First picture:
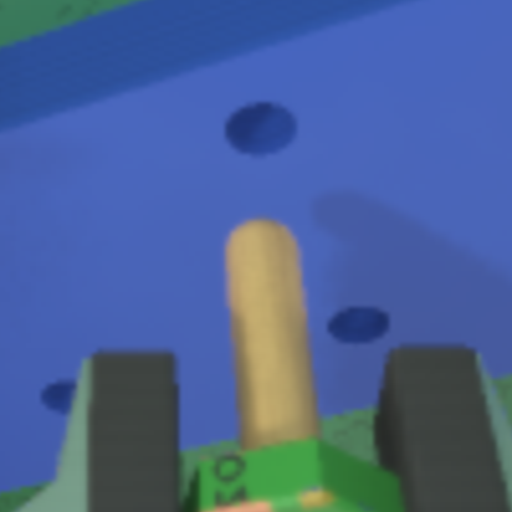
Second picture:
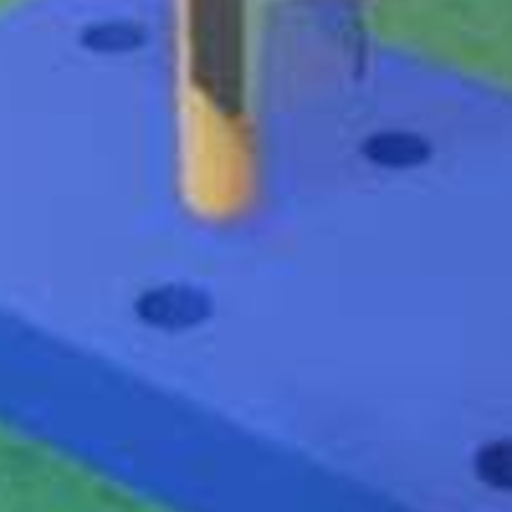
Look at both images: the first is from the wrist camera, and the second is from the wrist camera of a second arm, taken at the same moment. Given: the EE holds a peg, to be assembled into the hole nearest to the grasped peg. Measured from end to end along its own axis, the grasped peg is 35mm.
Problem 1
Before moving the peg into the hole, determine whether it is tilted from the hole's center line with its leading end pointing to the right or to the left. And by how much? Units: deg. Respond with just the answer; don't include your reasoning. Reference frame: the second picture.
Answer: 0.0 degrees
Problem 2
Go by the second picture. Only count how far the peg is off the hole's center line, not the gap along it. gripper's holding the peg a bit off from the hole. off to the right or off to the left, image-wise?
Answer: to the right
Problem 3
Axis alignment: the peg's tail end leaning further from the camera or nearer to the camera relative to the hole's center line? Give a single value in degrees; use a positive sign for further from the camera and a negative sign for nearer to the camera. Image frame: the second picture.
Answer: 0.0
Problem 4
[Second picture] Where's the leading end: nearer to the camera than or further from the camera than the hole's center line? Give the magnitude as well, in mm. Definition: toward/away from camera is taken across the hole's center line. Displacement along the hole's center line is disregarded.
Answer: 1.7 mm further
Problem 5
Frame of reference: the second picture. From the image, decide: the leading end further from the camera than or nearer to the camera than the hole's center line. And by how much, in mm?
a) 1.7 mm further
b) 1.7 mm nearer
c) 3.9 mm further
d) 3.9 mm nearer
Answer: a
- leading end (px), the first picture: (259, 227)
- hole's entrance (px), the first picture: (260, 129)
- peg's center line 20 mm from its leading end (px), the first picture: (276, 401)
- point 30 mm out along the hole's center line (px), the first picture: (288, 381)
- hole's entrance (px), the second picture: (173, 306)
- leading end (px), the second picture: (221, 213)
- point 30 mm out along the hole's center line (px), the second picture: (166, 11)
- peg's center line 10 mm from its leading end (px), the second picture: (220, 116)
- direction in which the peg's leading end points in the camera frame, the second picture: [0.02, 0.81, 0.59]
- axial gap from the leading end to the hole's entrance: 8.8 mm
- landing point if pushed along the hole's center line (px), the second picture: (222, 295)
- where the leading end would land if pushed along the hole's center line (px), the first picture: (252, 163)
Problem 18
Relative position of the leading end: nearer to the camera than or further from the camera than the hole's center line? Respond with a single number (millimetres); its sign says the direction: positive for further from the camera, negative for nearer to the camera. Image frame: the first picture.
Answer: 4.6
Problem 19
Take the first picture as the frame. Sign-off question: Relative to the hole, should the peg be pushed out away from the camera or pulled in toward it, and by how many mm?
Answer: In toward the camera, 4.6 mm
